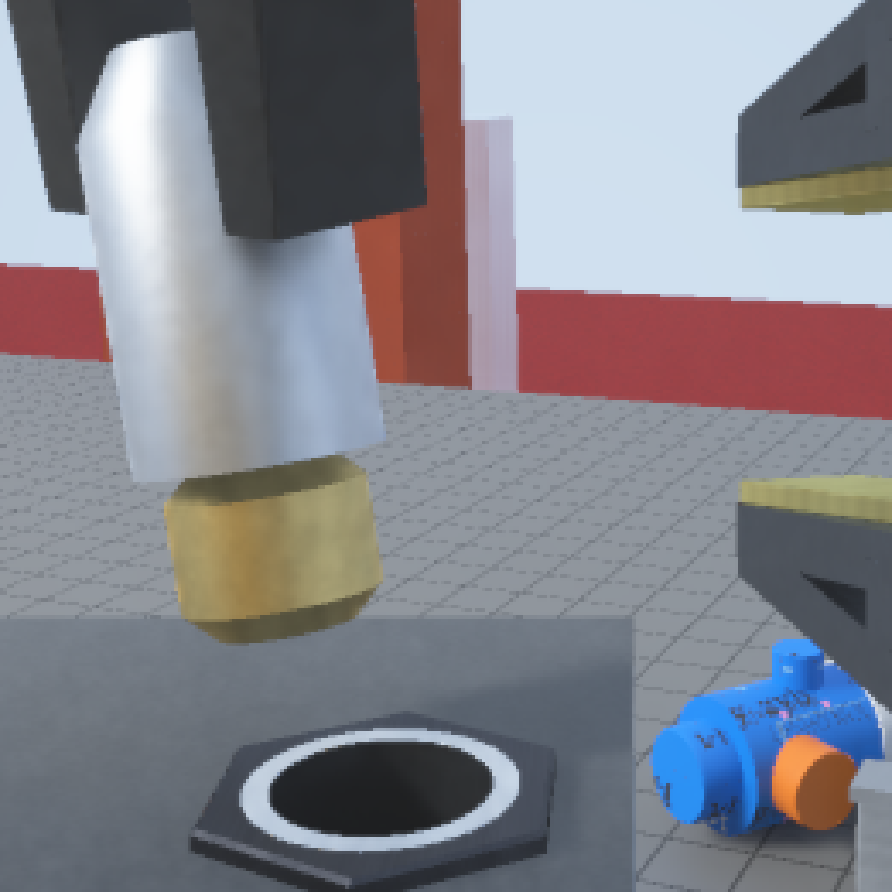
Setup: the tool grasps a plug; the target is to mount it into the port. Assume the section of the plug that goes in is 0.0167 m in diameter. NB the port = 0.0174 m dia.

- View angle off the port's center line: 65.3°
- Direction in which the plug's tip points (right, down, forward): [0.16, 0.99, 0.03]
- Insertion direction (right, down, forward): [0.02, 0.98, 0.18]
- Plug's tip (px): x=288, y=625

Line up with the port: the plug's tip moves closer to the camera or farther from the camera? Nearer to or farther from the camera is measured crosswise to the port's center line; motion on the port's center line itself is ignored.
Closer

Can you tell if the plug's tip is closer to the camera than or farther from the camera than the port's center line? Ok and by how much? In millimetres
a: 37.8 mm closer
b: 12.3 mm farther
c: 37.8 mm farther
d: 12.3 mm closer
b
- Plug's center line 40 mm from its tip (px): x=209, y=146
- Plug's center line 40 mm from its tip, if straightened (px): x=264, y=139
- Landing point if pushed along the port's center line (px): x=293, y=729

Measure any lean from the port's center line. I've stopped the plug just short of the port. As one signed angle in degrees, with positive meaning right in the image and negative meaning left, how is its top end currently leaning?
-6.7°

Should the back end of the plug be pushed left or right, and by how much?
Right, 6.7°
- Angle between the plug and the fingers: 13.3°
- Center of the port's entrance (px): x=381, y=785

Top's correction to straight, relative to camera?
9.8° toward the camera.

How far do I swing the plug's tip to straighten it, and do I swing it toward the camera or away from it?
9.8°, away from the camera
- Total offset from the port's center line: 14.1 mm
